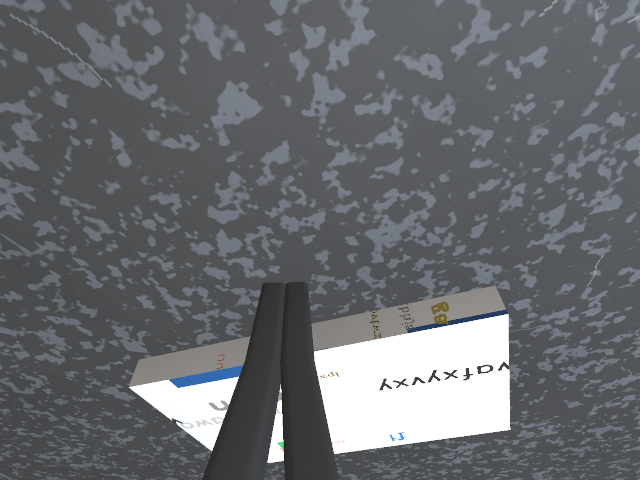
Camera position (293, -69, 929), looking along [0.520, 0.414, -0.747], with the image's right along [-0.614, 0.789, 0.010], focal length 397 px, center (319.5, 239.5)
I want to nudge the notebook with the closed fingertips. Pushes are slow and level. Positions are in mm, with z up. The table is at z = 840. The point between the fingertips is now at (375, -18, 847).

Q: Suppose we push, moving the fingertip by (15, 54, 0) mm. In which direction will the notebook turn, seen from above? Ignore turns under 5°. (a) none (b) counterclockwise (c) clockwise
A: c
